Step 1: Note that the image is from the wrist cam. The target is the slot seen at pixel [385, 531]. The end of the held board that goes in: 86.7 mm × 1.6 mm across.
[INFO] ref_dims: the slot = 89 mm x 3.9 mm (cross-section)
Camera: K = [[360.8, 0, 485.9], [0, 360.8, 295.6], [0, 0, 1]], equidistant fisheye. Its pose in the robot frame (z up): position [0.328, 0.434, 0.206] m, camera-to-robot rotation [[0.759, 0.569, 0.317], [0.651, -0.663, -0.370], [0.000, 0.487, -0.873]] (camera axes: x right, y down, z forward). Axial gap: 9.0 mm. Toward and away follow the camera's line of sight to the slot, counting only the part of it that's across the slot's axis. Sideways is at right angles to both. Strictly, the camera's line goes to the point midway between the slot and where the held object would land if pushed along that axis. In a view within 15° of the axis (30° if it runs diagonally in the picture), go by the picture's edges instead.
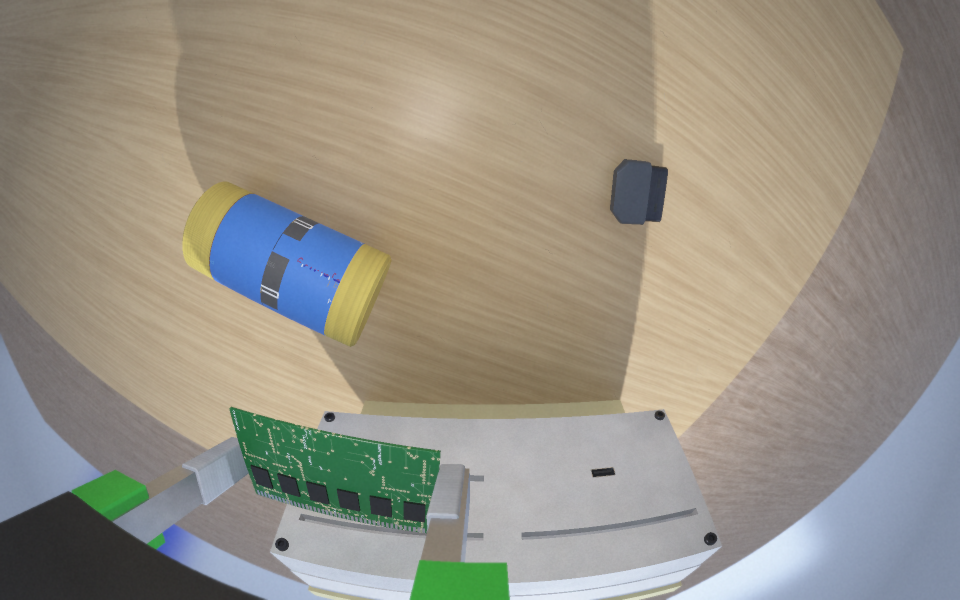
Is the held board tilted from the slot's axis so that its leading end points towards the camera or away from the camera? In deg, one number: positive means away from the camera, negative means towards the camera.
-4
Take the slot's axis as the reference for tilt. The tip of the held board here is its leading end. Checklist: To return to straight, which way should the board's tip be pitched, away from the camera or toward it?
The tip should be pitched 4° away from the camera.
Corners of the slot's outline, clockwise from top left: (300, 513), (483, 533), (483, 540), (298, 519)
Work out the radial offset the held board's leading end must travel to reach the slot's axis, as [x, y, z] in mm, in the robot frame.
[15.2, 13.1, 0.3]
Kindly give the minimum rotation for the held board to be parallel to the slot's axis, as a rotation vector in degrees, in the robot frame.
[9, 8, 8]
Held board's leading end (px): (339, 516)
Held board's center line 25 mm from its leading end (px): (332, 481)
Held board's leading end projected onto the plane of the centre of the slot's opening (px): (345, 524)
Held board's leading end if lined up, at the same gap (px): (381, 523)
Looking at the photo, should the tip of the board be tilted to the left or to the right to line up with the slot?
To the right.
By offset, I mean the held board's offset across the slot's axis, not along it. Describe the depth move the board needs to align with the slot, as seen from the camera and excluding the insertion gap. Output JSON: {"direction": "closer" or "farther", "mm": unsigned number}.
{"direction": "closer", "mm": 13.1}
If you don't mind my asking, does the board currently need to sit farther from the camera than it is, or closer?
closer
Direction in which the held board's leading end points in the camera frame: [-0.13, 0.95, 0.30]
